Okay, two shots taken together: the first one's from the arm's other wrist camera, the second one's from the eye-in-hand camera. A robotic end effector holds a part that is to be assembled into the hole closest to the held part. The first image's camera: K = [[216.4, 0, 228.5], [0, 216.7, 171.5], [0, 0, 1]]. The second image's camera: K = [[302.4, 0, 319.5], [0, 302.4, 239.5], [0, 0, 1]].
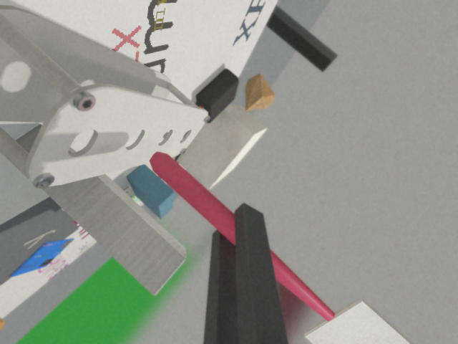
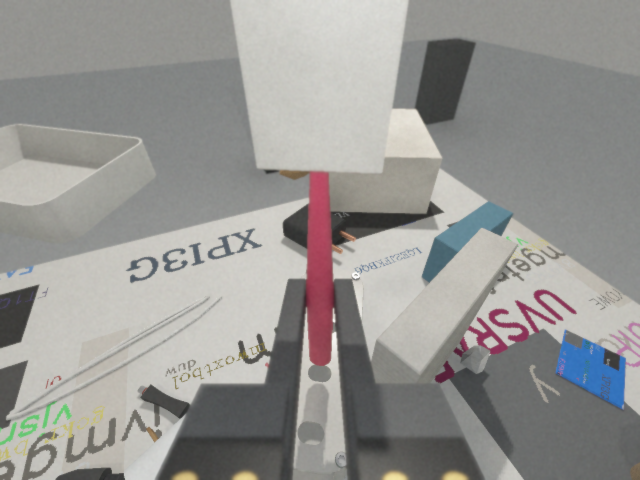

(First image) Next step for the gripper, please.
Turn the part 3 degrees clockwise, as seen from its back end. Move the part 0.07 cm closer to the camera. Then slide it straight in.
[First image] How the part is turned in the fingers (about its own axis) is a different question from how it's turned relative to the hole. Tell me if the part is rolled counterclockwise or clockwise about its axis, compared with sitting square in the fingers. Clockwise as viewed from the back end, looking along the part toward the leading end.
clockwise
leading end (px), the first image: (154, 156)
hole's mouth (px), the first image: (135, 139)
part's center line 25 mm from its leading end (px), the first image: (196, 195)
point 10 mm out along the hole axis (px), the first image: (152, 155)
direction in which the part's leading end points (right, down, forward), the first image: [-0.75, -0.66, 0.06]
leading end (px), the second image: (320, 361)
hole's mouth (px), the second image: (319, 373)
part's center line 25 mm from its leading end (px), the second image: (320, 332)
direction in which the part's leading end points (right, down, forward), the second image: [0.00, 0.74, 0.67]
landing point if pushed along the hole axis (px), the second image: (320, 371)
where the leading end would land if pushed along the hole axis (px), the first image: (136, 140)
